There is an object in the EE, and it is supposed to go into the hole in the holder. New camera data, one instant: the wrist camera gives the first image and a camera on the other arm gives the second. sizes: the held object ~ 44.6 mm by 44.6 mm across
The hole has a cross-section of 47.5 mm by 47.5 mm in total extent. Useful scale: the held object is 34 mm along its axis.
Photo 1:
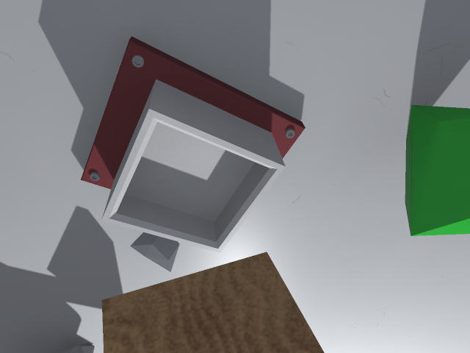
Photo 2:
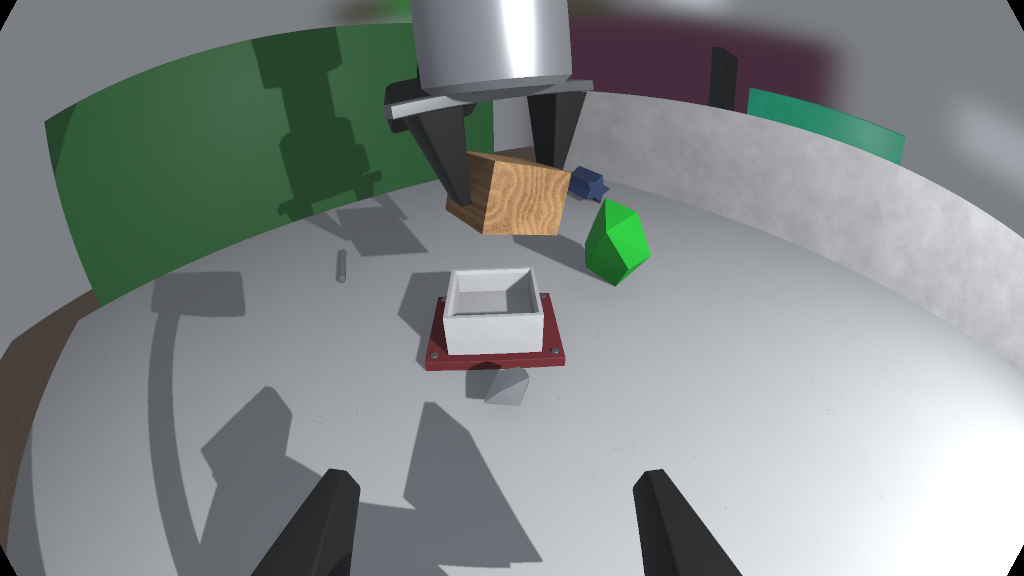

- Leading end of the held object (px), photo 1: (195, 318)
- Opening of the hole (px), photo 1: (191, 194)
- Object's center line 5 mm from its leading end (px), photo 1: (200, 334)
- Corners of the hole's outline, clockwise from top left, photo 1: (156, 124), (270, 171), (216, 245), (115, 216)
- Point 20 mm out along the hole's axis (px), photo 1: (191, 230)
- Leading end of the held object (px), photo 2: (499, 221)
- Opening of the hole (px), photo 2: (492, 289)
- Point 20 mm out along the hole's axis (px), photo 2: (491, 261)
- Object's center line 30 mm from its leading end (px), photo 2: (509, 166)
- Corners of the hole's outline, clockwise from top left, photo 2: (457, 272), (527, 270), (535, 310), (451, 313)
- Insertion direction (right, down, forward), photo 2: [0.01, 0.85, 0.53]
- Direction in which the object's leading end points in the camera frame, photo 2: [-0.19, 0.90, 0.40]
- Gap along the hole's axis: 4.80 cm
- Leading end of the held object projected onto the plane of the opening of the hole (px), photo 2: (501, 296)
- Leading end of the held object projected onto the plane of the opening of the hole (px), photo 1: (194, 211)
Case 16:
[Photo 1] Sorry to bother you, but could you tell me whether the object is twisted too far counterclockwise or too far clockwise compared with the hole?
Counterclockwise
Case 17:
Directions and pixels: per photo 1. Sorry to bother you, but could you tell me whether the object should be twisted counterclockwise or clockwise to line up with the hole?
Clockwise
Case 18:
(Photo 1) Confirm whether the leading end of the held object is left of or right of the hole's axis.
Right
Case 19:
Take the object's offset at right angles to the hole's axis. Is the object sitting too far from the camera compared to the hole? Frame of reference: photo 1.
Yes
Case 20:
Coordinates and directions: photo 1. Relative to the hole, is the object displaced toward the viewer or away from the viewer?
Away from the viewer
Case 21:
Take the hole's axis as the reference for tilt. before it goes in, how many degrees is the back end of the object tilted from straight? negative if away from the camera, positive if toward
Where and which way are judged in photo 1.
+1.5°
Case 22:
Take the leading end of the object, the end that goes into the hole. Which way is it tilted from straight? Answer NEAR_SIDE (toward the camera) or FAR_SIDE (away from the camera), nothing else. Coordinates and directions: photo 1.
FAR_SIDE
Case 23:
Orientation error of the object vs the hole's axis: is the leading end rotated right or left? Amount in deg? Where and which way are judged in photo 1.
Left, 13.7°
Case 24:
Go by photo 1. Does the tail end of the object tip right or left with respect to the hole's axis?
Right
